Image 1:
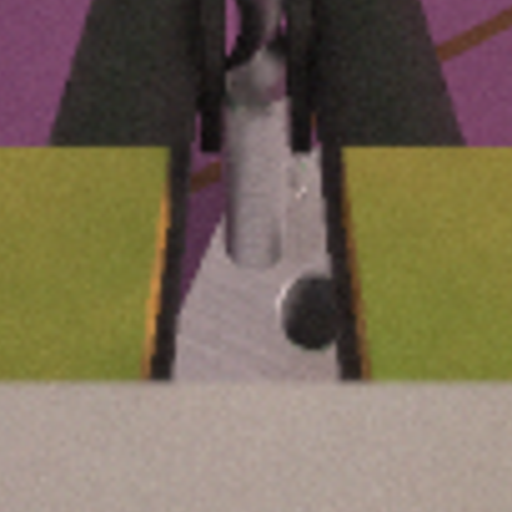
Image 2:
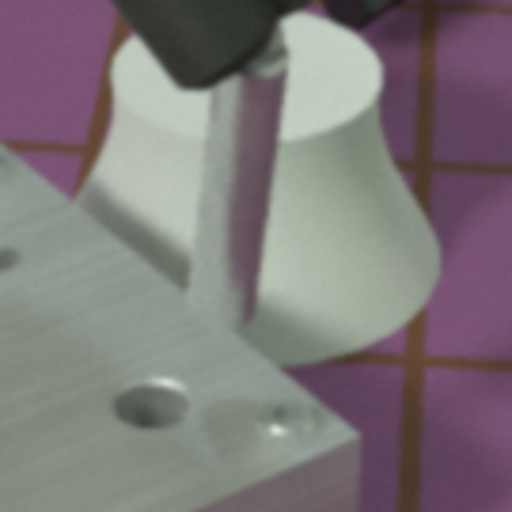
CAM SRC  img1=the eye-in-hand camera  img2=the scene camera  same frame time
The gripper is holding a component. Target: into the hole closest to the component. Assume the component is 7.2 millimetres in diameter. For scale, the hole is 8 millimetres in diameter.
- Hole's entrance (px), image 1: (312, 311)
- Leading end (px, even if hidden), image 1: (255, 242)
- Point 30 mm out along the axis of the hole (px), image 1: (285, 241)
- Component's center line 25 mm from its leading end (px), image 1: (255, 136)
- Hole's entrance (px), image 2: (152, 403)
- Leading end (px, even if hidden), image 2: (220, 310)
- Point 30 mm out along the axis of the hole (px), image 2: (150, 162)
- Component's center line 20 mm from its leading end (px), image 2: (238, 170)
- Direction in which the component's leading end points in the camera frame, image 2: [-0.10, 0.76, 0.64]
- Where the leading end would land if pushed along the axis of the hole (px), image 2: (220, 389)
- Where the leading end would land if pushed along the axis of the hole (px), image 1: (265, 266)

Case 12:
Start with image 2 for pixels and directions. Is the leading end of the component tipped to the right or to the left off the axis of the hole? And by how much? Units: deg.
5 deg left

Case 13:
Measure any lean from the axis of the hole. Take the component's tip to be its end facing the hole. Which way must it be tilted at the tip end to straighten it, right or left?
right

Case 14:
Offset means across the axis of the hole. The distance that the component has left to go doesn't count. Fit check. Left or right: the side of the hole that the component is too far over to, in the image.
Right

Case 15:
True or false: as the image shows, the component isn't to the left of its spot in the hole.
True

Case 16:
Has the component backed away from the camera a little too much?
Yes

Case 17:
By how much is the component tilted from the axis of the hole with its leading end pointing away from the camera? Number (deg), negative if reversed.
11

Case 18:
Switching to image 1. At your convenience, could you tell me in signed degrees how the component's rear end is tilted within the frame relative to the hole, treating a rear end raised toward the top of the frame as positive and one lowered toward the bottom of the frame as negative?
+9°
